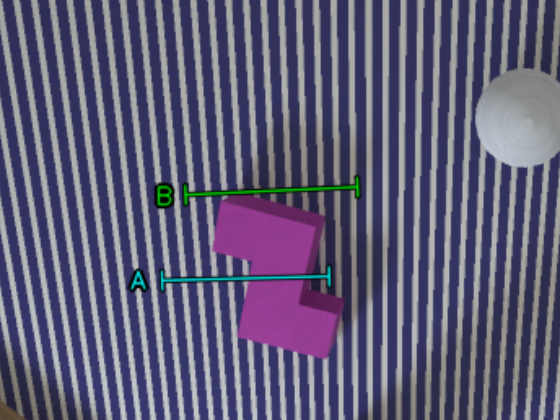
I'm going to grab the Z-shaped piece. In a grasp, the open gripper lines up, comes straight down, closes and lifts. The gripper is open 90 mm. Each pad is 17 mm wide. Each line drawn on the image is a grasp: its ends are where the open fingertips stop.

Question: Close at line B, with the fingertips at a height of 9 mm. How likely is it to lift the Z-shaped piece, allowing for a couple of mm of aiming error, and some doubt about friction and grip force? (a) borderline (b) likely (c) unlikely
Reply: c
